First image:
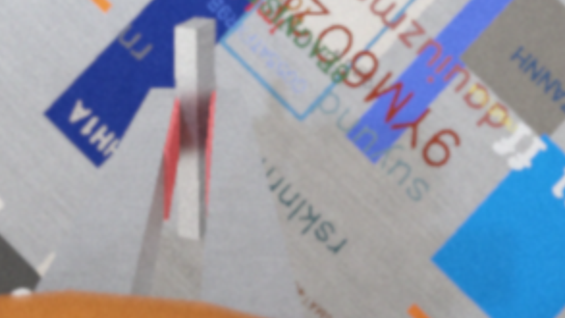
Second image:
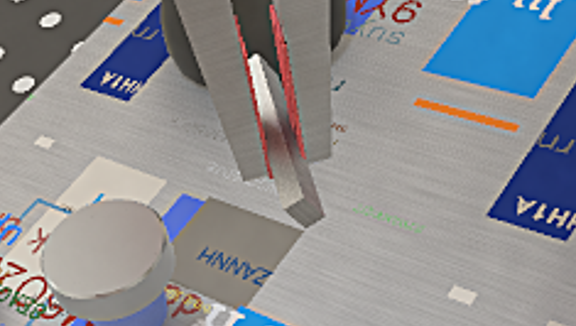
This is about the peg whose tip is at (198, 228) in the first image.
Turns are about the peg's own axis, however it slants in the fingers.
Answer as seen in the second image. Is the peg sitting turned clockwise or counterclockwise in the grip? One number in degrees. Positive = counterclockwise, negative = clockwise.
+25.2

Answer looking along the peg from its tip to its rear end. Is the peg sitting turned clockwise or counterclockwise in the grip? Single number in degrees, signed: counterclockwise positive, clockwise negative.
+25.2

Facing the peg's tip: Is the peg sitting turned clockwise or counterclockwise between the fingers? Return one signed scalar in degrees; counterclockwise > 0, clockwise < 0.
+25.2
